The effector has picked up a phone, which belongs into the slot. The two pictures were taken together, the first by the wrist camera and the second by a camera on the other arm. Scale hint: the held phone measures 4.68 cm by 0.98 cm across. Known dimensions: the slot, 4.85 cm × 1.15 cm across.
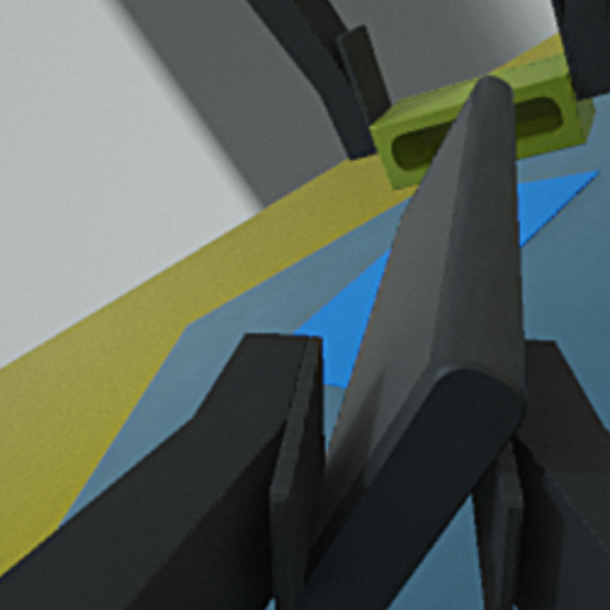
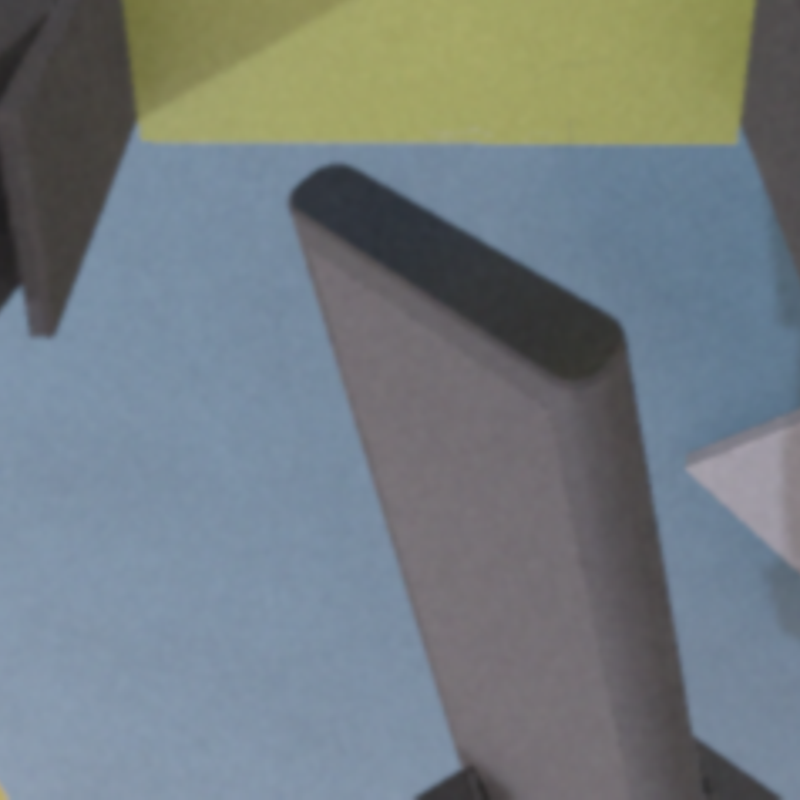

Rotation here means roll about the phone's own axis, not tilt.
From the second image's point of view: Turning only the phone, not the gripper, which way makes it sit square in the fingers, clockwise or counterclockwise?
clockwise
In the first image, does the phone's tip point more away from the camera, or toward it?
away
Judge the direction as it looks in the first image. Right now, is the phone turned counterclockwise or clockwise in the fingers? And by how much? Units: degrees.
clockwise, 26°
